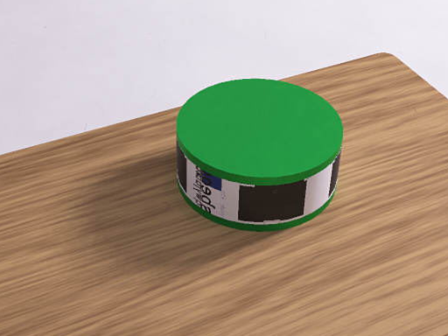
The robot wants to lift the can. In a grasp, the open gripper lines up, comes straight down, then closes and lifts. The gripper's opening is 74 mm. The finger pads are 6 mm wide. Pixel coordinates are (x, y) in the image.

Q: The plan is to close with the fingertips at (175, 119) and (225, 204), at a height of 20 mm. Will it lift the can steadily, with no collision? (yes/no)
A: no
